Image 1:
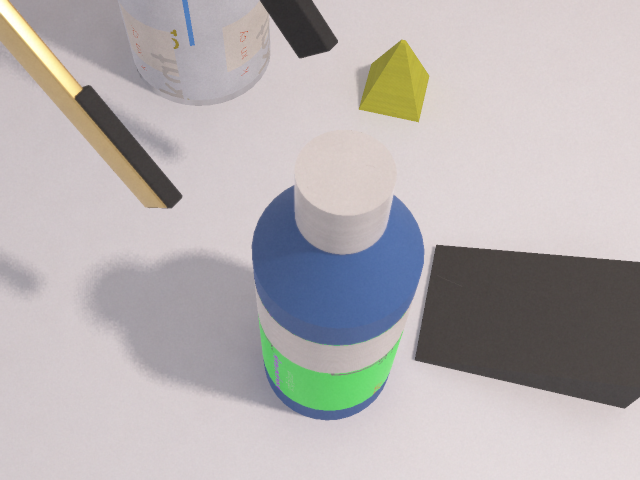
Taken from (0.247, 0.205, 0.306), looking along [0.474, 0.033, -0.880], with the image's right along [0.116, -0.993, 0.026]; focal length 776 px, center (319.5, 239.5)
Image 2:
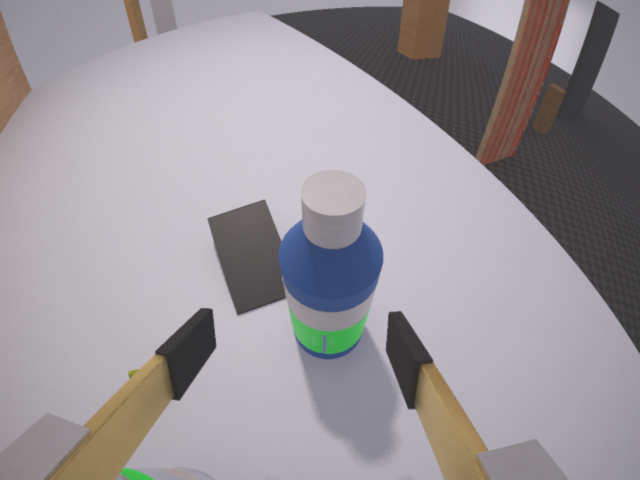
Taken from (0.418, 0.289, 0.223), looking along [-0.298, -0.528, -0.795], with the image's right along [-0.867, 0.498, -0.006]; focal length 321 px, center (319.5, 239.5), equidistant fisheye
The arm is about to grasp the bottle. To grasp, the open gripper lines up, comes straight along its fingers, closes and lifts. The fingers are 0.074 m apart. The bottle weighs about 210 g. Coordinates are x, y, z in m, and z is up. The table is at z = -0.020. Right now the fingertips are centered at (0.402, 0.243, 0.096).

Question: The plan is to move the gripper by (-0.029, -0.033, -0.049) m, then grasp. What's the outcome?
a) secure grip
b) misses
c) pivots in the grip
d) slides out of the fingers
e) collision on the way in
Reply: a

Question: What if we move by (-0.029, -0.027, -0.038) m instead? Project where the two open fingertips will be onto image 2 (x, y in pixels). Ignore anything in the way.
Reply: (262, 293) and (388, 294)

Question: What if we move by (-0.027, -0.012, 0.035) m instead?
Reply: (244, 235) and (440, 236)
